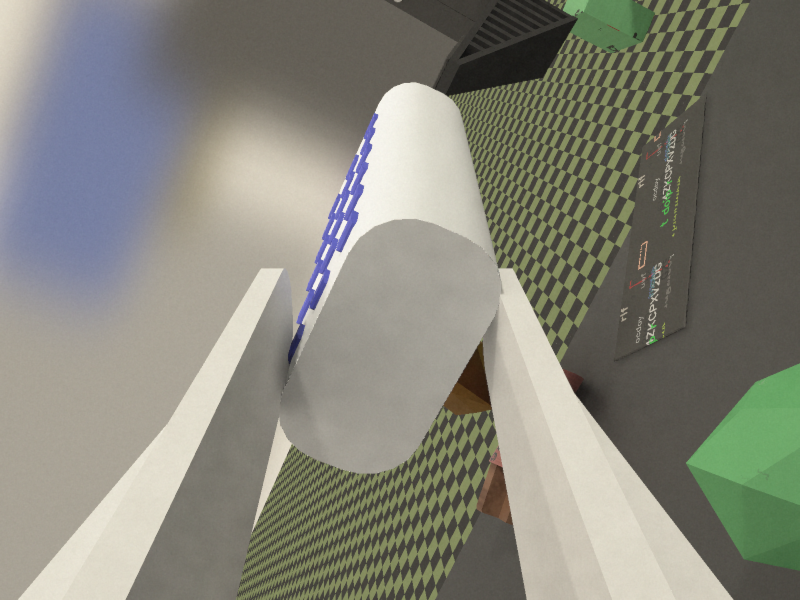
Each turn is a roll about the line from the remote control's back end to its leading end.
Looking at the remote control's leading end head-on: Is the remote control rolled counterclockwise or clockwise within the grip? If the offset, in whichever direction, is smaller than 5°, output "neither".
counterclockwise

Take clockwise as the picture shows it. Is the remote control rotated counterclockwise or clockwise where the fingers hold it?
clockwise

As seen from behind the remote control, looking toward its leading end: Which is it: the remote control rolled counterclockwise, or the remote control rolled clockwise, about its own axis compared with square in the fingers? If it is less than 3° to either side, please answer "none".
clockwise
